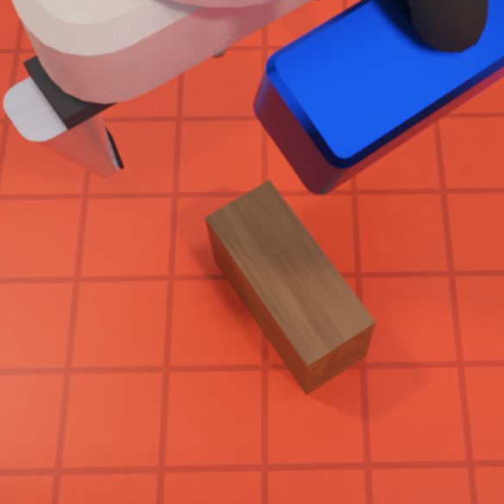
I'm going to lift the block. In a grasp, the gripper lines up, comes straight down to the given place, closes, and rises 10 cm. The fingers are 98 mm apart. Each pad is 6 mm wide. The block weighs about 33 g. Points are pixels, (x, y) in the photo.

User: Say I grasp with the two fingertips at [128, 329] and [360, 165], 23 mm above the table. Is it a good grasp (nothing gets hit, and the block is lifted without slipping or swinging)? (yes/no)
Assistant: yes
